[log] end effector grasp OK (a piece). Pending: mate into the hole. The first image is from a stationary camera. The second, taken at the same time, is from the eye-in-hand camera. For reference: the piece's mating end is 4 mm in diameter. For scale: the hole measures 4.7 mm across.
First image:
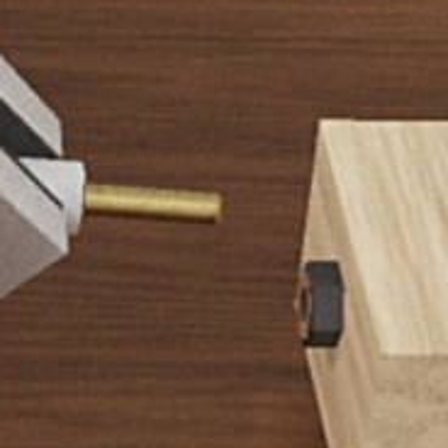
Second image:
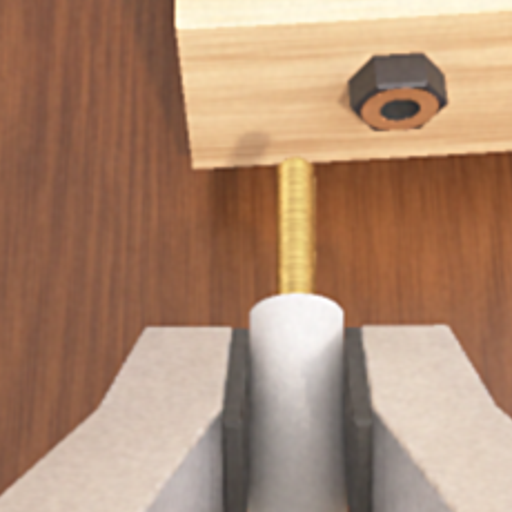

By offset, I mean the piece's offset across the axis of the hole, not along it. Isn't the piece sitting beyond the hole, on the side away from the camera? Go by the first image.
Yes
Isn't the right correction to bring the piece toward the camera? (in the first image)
Yes
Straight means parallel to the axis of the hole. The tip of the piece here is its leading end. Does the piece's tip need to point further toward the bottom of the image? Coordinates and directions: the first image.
No
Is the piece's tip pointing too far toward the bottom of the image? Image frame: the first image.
Yes
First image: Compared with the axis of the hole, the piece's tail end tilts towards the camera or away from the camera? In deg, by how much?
away, 1°
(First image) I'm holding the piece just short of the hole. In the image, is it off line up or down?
up
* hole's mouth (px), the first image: (303, 304)
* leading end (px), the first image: (219, 209)
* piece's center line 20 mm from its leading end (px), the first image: (63, 197)
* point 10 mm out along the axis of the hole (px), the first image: (224, 303)
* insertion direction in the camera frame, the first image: [1.00, 0.00, 0.07]
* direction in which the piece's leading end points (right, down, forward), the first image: [1.00, 0.07, 0.05]
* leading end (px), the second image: (295, 164)
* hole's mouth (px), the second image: (399, 109)
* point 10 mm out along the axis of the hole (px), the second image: (408, 187)
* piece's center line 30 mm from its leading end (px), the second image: (297, 427)
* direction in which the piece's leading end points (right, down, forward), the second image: [0.00, -0.86, 0.51]
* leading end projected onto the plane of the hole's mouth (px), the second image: (289, 87)
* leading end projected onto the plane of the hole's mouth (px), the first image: (295, 210)
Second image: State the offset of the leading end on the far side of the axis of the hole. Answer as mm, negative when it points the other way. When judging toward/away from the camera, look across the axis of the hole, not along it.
-6.7
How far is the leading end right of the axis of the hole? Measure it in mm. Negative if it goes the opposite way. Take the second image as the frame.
-11.9
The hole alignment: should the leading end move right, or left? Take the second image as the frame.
right
